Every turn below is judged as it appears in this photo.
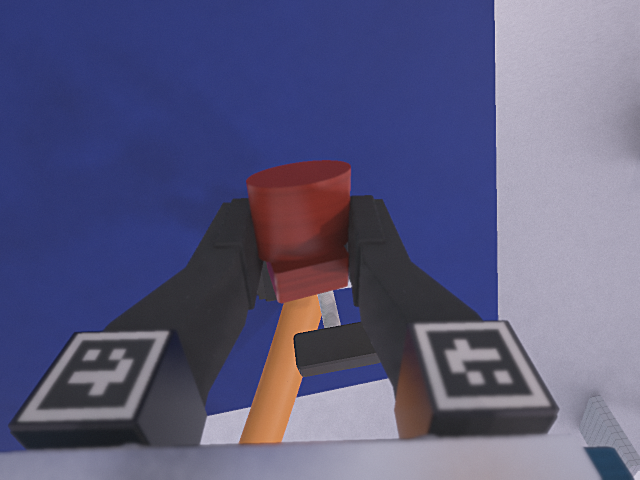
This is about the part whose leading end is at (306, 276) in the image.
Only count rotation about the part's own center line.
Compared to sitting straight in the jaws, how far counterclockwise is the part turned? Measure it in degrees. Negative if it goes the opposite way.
17
